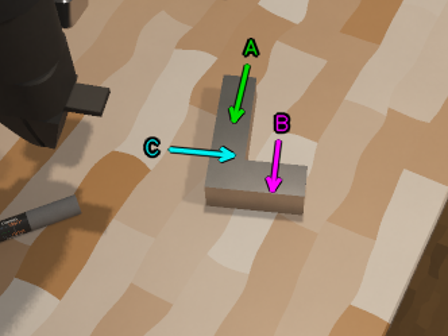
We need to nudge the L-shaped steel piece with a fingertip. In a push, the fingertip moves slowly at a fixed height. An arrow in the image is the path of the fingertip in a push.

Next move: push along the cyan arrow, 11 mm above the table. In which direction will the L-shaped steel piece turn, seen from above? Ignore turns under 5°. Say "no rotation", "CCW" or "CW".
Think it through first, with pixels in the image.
The push goes from (170, 149) to (232, 155).
In the image, it goes mostly right.
The center of mass is at (244, 154).
The push's line passes through the center of mass.
Pushing right, through the center of mass, slides it with almost no turn.
Answer: no rotation
